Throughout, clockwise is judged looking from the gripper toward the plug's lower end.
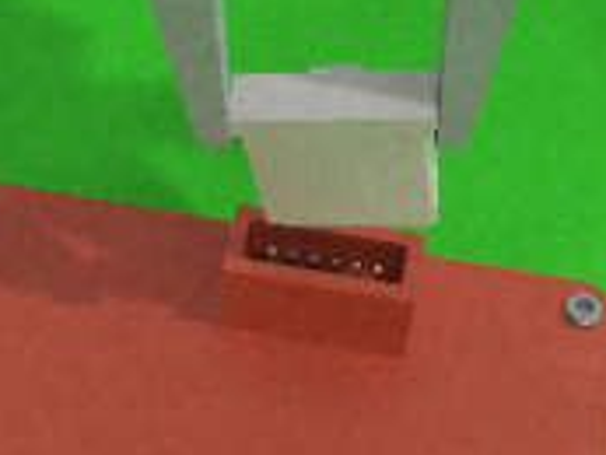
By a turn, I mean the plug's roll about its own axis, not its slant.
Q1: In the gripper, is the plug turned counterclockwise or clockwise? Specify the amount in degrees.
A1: Clockwise, 6.7°
